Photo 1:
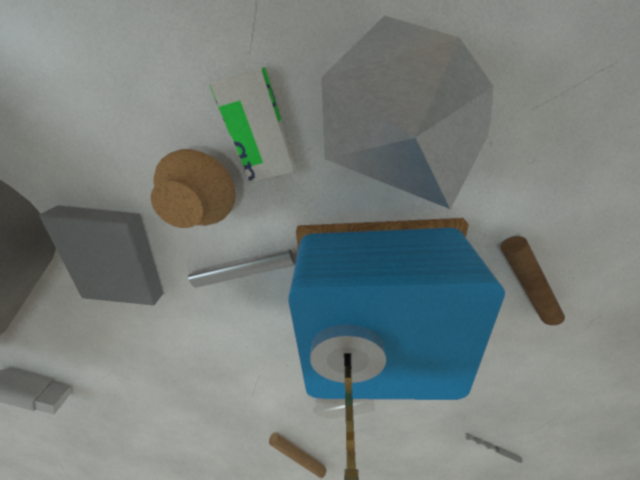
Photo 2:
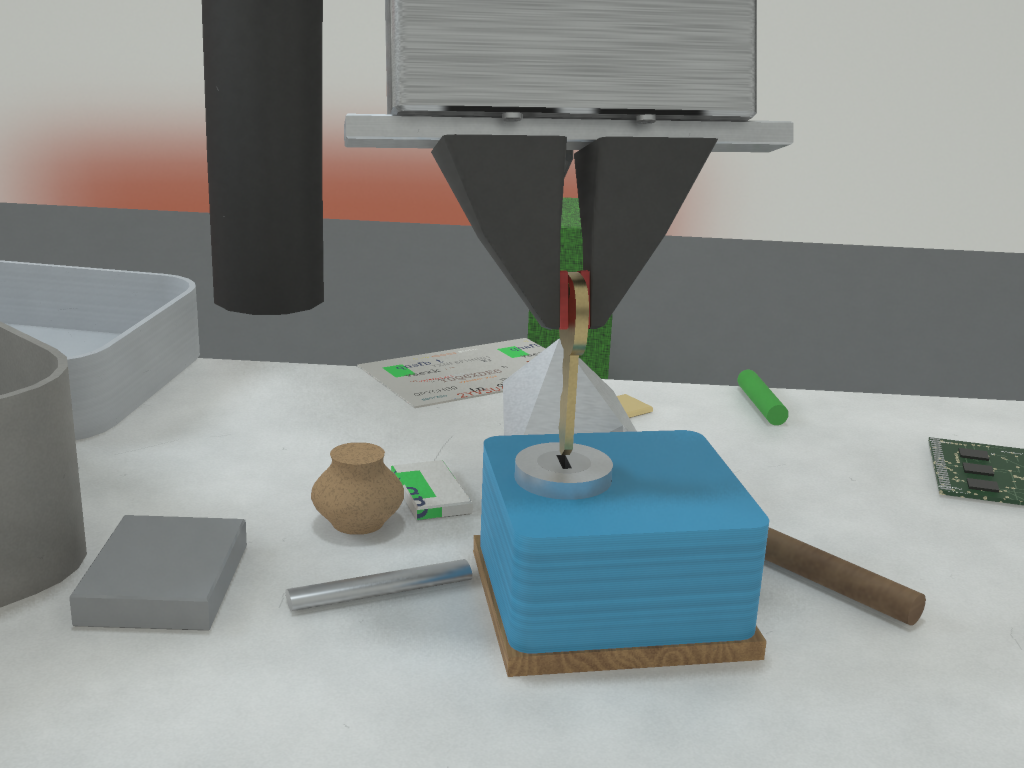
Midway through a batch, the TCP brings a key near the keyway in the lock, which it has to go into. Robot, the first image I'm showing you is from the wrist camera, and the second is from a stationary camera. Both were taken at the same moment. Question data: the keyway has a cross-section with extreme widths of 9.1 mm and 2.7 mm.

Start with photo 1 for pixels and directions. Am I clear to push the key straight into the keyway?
Yes. It's lined up and straight, so slide it straight in.
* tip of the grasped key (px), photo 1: [347, 368]
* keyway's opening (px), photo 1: [347, 361]
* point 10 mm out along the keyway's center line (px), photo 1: [348, 389]
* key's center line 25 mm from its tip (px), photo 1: [350, 454]
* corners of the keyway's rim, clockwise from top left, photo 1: [343, 353], [351, 352], [351, 368], [344, 368]
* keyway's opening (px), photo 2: [564, 461]
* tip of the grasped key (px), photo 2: [564, 453]
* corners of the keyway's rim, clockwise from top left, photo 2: [555, 455], [565, 454], [572, 468], [562, 469]
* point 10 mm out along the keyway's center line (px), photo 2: [566, 427]
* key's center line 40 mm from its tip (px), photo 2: [573, 311]
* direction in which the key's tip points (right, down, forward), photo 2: [-0.04, 0.93, 0.36]
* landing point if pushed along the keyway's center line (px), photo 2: [564, 462]
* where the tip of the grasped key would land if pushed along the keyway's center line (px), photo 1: [347, 361]
